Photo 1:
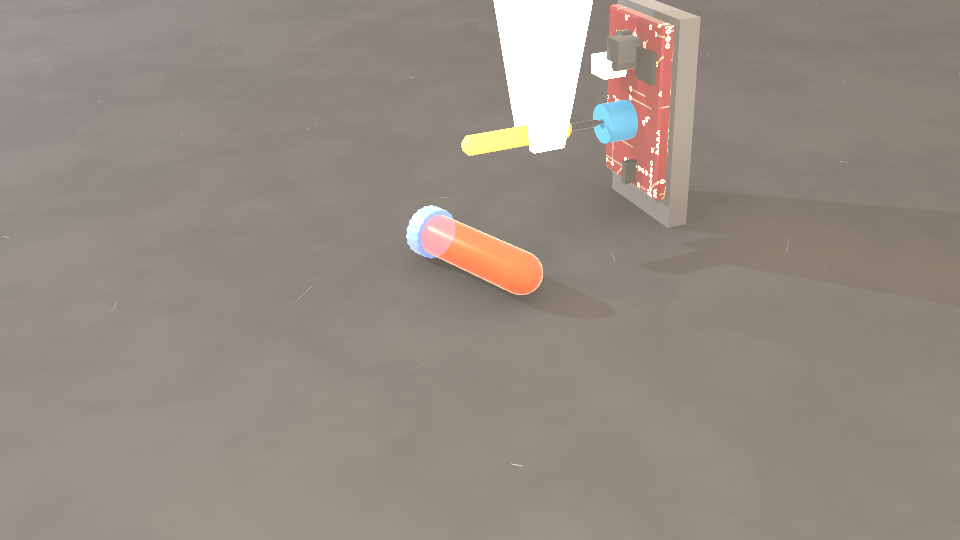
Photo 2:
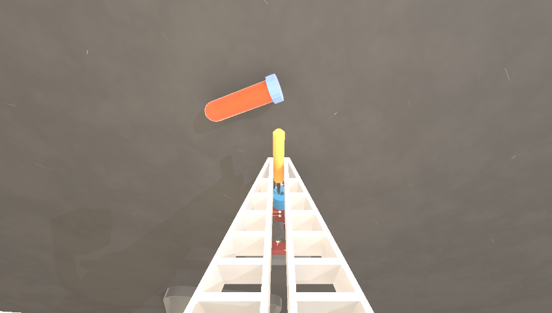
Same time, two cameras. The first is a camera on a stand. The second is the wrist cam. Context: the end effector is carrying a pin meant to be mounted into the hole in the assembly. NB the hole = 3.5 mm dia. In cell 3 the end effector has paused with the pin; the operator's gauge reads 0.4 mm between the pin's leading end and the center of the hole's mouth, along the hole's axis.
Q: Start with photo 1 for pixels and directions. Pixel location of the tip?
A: (603,121)
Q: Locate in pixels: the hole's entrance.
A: (602,124)
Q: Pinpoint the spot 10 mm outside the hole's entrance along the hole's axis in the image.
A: (575,128)
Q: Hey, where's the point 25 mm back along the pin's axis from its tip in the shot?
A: (535,133)
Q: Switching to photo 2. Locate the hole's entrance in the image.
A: (281,193)
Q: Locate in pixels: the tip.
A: (278,194)
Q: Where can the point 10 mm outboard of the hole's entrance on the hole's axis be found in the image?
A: (281,182)
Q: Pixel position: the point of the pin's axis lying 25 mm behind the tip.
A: (278,166)
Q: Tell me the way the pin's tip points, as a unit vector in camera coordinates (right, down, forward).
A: [0.00, 0.81, 0.59]
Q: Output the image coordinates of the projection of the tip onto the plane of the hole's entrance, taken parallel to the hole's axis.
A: (278,194)
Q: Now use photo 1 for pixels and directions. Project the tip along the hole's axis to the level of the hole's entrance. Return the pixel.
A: (605,121)
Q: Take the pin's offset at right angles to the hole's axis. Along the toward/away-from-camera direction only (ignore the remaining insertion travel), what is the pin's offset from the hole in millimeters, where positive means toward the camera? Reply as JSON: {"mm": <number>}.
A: {"mm": 2.3}
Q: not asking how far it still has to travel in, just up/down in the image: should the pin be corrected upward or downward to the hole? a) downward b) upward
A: a
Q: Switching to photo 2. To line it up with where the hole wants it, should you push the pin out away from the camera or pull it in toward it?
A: Push out
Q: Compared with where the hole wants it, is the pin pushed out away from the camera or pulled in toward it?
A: Pulled in
